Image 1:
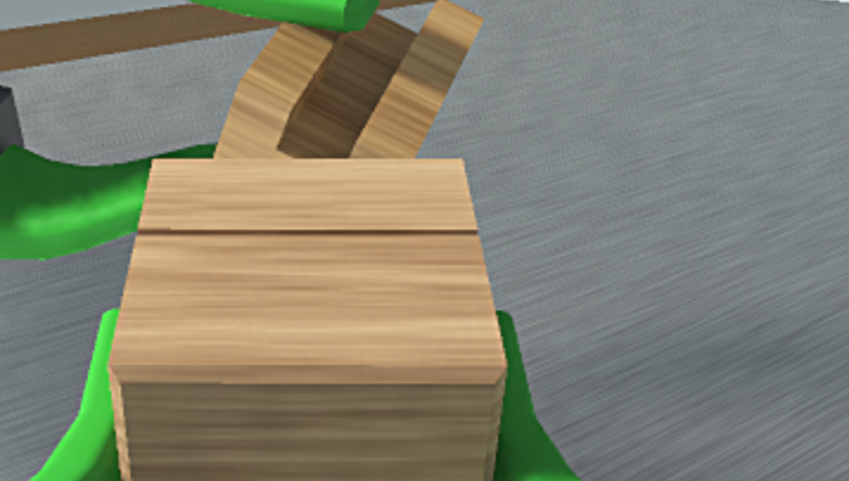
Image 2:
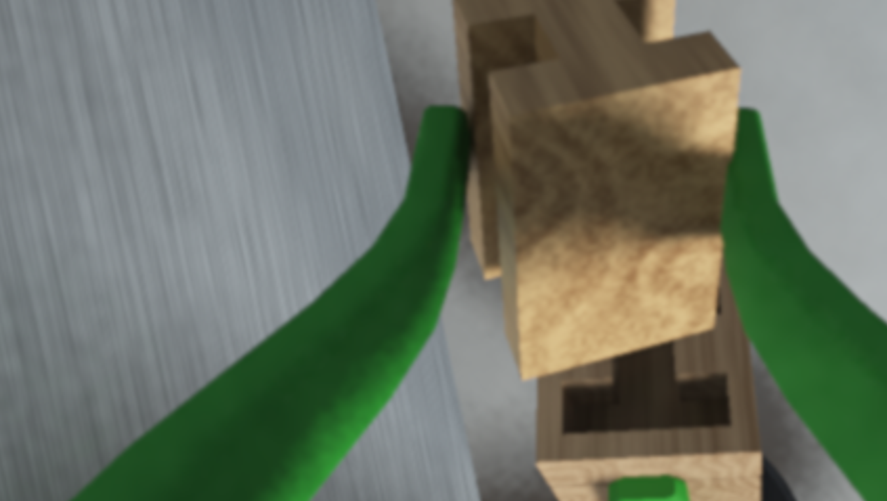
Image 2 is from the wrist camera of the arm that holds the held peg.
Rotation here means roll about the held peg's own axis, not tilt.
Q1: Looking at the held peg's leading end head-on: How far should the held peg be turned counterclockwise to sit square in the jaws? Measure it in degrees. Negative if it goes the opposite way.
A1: 20
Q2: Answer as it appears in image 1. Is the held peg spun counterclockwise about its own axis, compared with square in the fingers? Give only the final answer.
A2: No
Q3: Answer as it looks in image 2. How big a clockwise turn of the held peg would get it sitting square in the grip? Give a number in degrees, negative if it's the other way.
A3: 20
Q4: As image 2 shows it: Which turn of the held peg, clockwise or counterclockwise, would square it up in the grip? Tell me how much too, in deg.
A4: 20° clockwise
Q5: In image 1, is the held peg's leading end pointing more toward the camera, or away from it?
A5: Toward
